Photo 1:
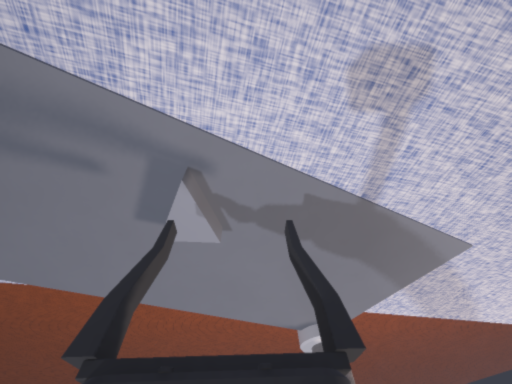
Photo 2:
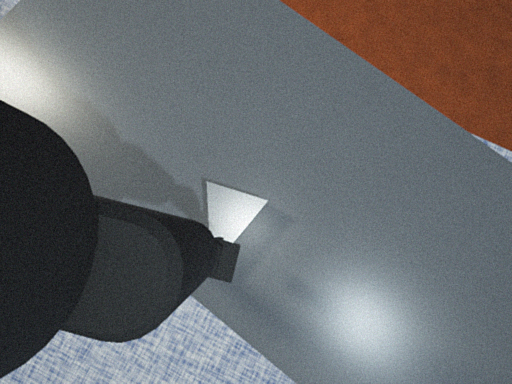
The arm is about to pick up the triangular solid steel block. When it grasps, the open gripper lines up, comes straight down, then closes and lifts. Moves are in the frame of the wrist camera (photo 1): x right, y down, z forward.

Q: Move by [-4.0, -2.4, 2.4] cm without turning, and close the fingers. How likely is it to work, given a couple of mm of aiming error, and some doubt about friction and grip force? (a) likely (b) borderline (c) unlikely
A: a
